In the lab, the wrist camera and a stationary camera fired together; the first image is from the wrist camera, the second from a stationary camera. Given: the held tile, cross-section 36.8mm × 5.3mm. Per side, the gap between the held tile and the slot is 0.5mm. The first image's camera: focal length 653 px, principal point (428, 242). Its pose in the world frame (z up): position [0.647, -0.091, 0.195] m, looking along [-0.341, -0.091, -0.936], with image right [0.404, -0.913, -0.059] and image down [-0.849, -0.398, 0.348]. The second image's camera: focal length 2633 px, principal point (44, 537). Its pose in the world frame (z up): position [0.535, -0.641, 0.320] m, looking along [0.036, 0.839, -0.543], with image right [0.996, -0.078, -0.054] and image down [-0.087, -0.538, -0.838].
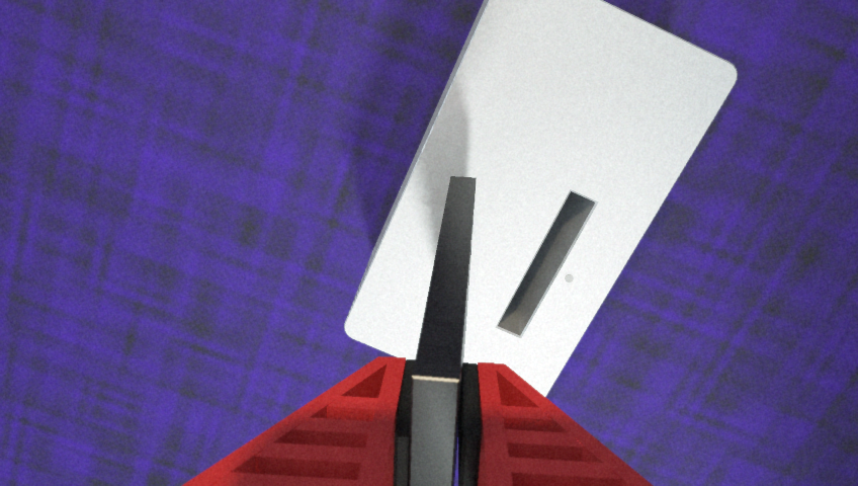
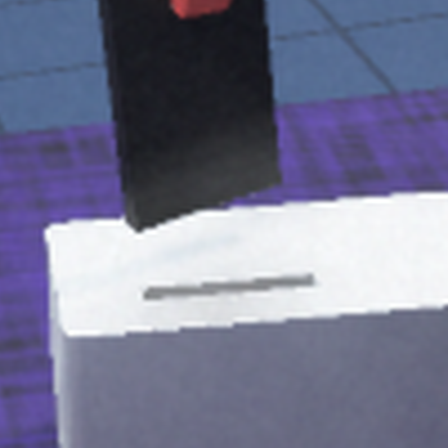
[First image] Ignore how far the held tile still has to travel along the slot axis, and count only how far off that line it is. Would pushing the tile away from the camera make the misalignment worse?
No

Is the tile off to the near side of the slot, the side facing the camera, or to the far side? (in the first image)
near

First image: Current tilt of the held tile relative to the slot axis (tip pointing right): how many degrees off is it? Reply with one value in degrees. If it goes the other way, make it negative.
+3

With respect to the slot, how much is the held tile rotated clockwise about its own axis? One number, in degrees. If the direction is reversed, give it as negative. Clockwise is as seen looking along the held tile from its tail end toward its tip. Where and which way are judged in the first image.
-22

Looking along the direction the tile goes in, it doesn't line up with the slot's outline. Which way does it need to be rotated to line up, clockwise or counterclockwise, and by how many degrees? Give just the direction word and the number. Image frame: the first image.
clockwise 22

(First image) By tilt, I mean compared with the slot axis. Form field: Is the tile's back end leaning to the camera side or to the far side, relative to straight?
The back end leans 4° to the far side.

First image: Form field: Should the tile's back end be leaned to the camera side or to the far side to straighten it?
The back end should be leaned 4° to the camera side.
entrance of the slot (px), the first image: (544, 267)
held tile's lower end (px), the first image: (458, 256)
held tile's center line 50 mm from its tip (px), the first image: (442, 399)
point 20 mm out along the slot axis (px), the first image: (555, 304)
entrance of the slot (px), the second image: (229, 285)
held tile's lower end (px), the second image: (204, 204)
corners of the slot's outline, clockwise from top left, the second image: (141, 286), (312, 271), (317, 285), (144, 299)
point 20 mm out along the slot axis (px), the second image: (227, 202)
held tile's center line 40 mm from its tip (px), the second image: (186, 37)
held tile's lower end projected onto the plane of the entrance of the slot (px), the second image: (205, 244)
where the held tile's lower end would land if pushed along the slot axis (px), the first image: (459, 241)

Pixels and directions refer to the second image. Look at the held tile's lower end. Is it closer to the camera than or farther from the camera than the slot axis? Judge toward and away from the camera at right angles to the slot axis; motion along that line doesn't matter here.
farther

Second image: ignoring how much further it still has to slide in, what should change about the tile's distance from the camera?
make it closer
